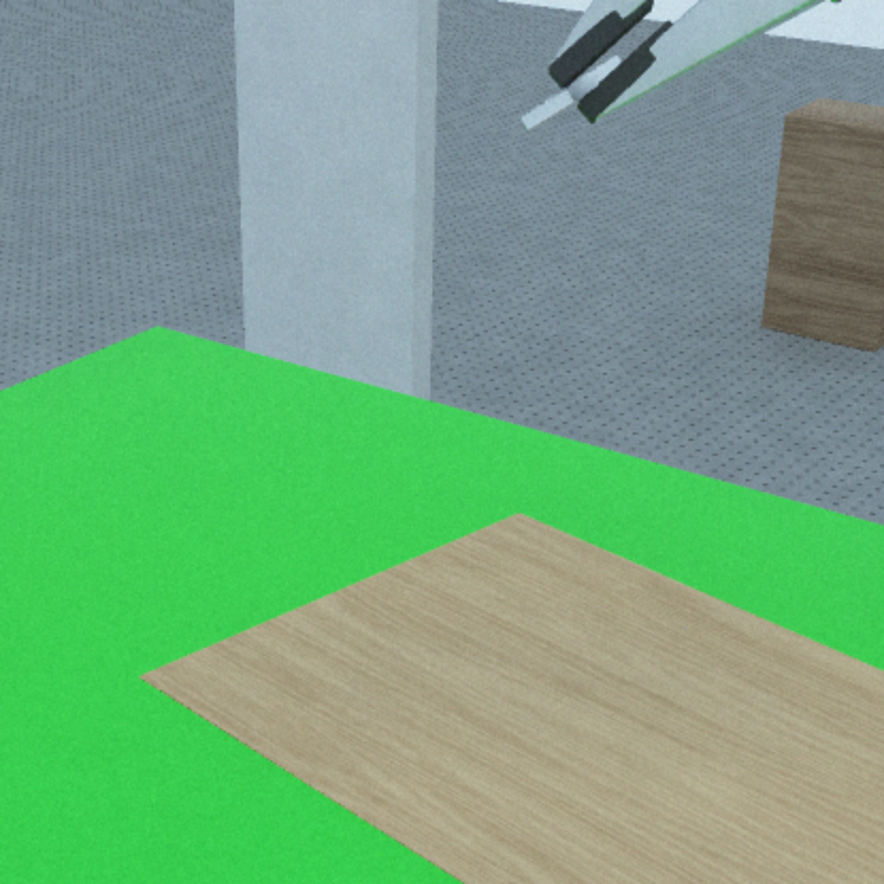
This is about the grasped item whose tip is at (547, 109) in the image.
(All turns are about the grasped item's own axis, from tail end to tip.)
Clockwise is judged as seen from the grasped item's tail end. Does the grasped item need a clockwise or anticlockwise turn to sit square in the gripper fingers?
Clockwise
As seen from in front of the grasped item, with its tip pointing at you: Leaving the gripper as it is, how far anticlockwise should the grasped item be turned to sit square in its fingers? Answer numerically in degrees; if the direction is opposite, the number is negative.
11.9
